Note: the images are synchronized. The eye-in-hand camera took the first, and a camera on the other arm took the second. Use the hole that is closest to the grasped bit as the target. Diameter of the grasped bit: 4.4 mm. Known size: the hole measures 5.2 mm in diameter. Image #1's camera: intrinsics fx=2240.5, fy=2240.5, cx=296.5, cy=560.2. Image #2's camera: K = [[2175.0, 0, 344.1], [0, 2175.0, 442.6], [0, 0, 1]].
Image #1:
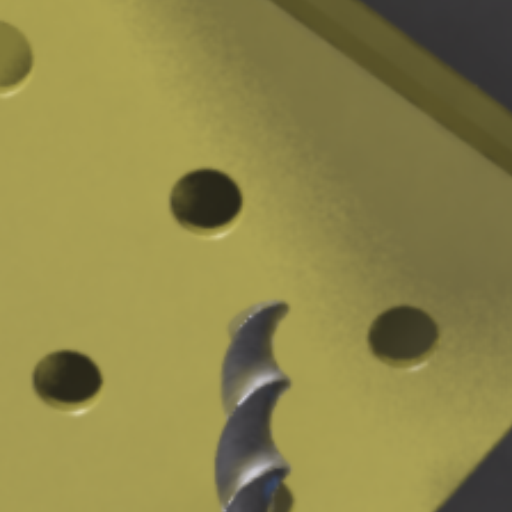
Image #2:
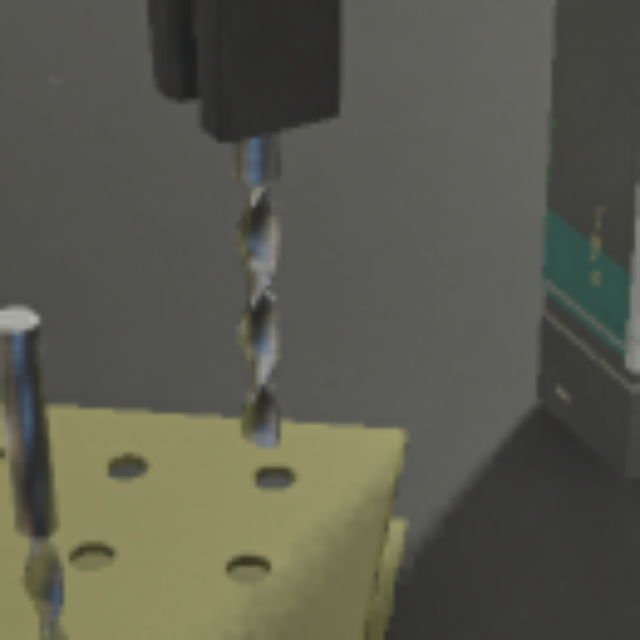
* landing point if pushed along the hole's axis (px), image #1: (262, 199)
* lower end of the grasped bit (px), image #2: (260, 441)
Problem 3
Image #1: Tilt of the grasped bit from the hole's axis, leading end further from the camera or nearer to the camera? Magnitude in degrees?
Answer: 1° further
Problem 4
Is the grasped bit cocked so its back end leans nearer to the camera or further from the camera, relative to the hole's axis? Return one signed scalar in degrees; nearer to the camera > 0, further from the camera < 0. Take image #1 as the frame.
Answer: 1
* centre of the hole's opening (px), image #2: (247, 568)
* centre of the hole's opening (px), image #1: (207, 204)
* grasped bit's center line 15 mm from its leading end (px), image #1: (254, 424)
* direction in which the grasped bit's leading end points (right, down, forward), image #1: [0.00, -0.51, 0.86]
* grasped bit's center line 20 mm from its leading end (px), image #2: (258, 277)
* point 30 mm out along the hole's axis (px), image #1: (190, 399)
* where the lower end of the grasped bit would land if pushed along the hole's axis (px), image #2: (266, 586)
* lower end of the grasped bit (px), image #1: (258, 318)
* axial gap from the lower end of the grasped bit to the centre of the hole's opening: 19.6 mm
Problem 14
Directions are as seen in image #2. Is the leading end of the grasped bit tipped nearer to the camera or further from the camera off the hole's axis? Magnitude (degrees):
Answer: 1° nearer
